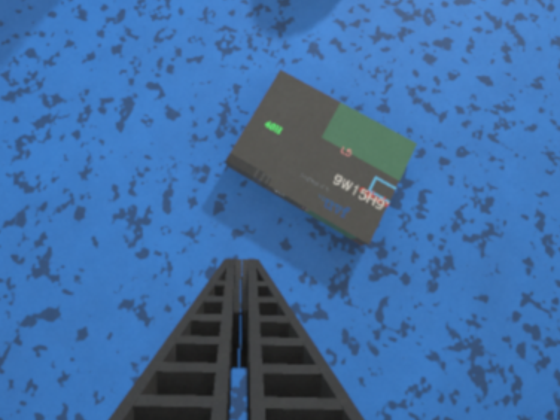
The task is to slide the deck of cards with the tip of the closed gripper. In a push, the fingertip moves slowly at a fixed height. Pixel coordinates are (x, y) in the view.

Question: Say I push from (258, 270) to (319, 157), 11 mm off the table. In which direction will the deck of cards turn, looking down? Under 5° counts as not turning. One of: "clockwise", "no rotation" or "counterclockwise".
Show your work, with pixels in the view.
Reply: In the view, it goes mostly up.
The center of mass is at (319, 155).
The push's line passes through the center of mass.
Pushing up, through the center of mass, slides it with almost no turn.
Answer: no rotation
